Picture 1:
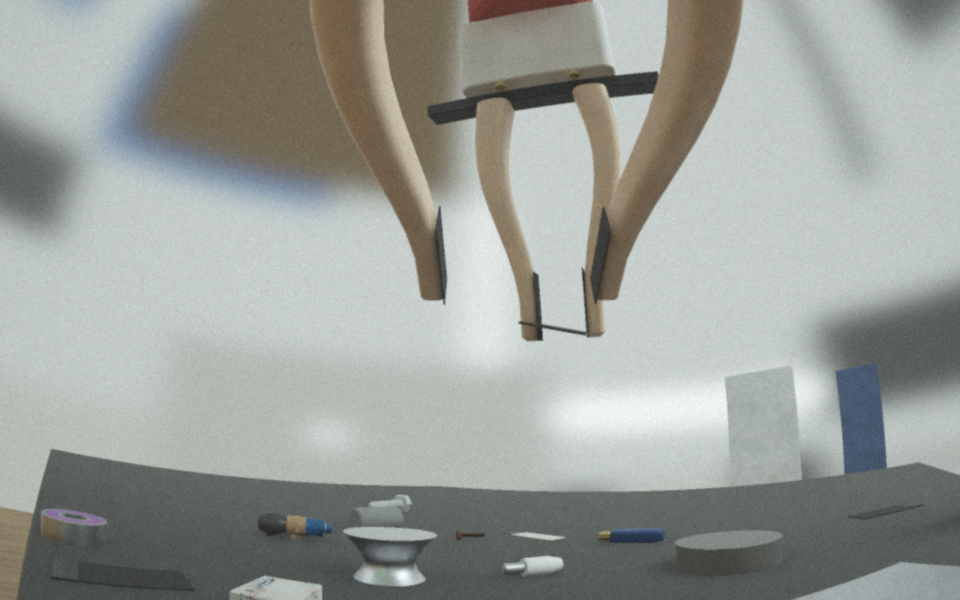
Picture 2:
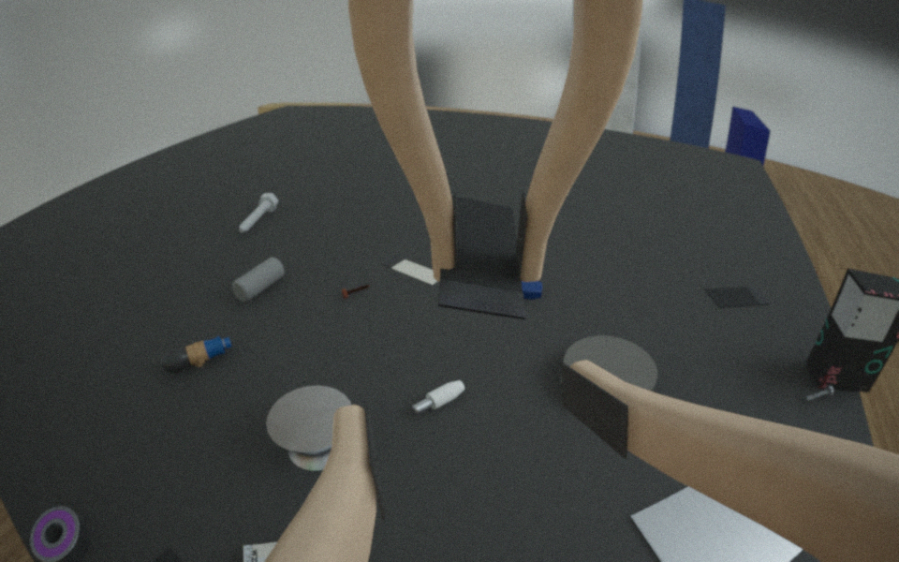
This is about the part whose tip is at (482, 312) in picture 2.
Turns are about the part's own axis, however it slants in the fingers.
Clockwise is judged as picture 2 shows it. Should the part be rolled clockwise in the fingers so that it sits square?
No

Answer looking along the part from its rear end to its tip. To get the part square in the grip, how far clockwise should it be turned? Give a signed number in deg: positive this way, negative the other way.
14

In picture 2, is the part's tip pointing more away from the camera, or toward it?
Toward

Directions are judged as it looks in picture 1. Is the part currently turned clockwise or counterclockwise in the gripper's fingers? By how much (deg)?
Clockwise, 14°

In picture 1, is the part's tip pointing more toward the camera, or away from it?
Toward
